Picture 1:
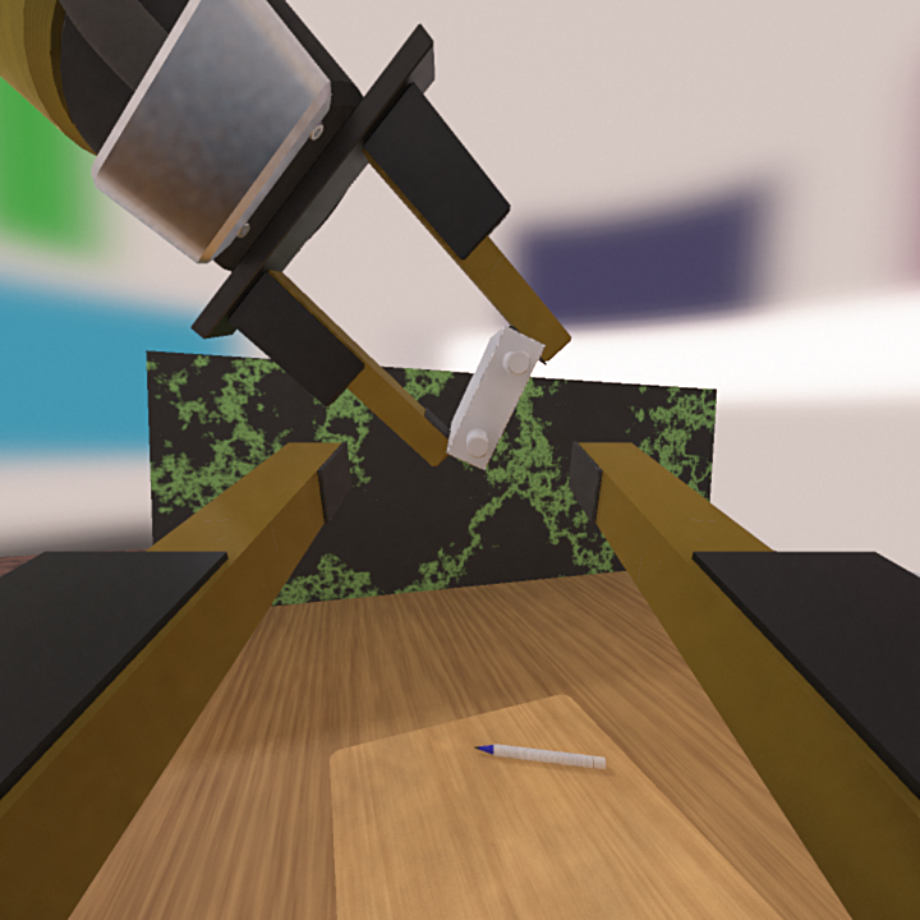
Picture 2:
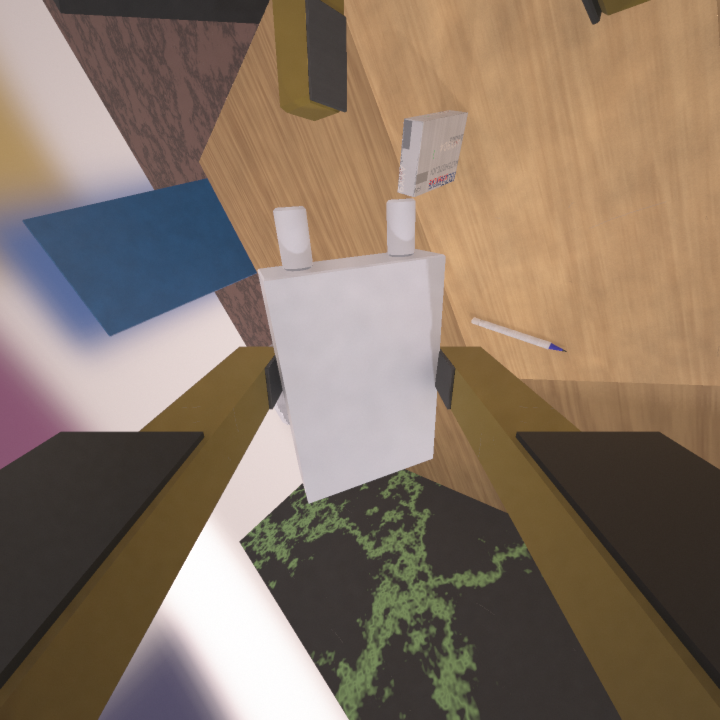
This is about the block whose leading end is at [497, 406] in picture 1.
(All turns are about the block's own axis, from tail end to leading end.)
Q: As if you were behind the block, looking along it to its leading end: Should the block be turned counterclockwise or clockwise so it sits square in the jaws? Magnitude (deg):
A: counterclockwise, 21°
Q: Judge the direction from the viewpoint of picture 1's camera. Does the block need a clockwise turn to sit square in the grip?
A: yes
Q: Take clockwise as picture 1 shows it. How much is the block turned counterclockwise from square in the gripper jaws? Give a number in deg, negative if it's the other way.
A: 21
